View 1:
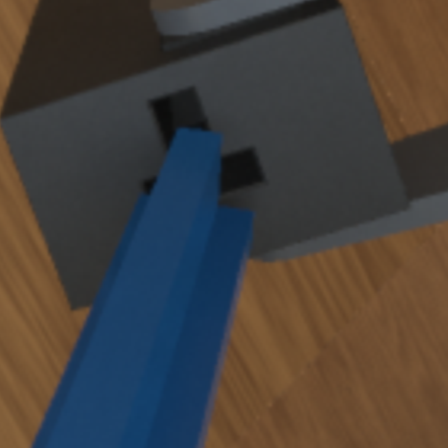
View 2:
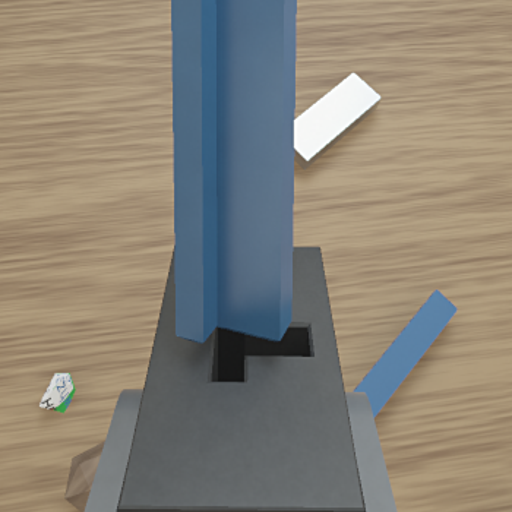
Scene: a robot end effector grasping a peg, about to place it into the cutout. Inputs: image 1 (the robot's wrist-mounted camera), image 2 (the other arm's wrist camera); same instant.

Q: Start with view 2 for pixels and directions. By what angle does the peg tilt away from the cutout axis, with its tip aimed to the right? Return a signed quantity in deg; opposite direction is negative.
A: +1

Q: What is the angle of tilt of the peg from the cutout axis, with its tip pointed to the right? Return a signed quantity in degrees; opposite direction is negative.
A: +1

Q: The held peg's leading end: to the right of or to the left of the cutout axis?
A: left

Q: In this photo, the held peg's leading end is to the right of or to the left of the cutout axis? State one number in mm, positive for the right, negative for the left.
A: -3.7

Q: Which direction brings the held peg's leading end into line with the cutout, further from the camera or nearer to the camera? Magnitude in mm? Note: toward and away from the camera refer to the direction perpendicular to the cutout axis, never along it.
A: nearer, 0.1 mm

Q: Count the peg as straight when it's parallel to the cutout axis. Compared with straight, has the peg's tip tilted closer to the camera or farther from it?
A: Closer to the camera.

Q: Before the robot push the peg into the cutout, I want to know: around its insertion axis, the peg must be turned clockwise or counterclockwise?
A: Counterclockwise

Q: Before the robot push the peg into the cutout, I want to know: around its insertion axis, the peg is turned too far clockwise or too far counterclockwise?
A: Too far clockwise
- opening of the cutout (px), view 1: [190, 148]
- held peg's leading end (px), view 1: [198, 179]
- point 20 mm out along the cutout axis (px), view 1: [196, 207]
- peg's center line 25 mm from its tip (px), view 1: [165, 275]
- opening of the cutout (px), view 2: [262, 338]
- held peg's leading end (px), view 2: [241, 325]
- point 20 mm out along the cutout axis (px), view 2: [265, 243]
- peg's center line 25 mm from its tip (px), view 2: [241, 185]
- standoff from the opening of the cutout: 2.7 mm
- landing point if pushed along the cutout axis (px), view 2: [241, 337]
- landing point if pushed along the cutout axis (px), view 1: [197, 171]

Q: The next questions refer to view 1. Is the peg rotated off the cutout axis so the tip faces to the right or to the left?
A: right
